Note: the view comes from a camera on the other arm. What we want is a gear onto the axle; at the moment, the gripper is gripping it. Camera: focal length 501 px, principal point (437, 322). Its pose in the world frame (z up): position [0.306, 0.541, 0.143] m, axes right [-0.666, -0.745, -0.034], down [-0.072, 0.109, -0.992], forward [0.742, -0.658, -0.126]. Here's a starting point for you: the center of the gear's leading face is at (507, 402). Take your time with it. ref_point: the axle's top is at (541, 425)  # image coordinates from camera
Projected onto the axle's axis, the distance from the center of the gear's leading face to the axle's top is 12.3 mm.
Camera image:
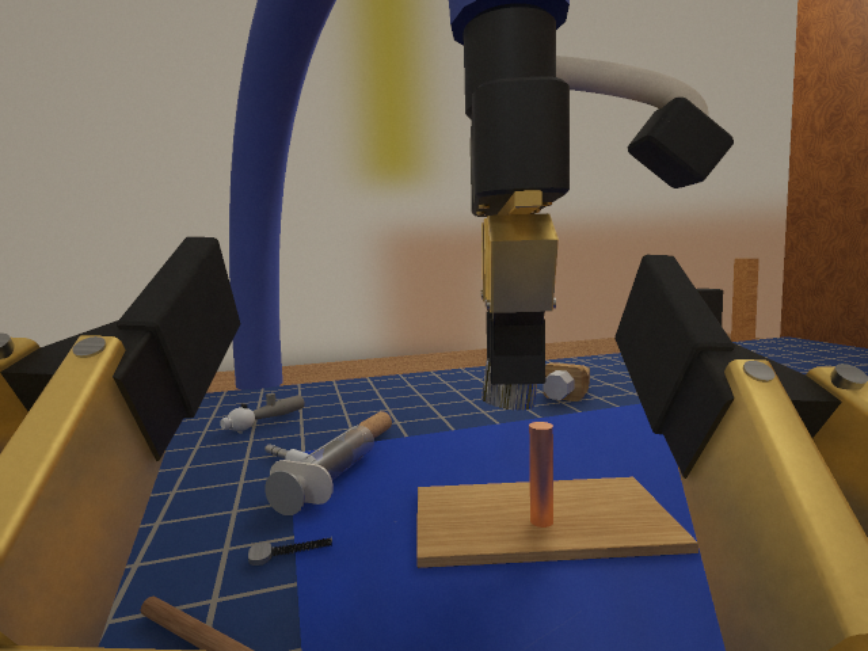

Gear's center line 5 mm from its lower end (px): (509, 392)
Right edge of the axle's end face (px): (552, 425)
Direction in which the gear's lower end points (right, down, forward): [-0.12, 0.99, 0.13]
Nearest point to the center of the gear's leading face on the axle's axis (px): (540, 402)
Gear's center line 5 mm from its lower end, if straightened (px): (507, 392)
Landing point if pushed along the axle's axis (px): (508, 425)
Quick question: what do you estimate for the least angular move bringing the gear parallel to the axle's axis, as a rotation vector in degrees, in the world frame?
[-6, 6, 0]
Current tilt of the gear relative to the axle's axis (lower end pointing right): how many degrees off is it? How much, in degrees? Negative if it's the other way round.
-8
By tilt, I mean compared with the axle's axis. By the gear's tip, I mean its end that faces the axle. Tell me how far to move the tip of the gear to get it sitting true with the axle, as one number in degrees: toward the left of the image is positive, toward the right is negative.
-8°
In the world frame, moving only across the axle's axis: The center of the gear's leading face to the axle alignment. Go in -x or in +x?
-x
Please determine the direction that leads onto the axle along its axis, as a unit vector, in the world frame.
[0.00, 0.00, -1.00]
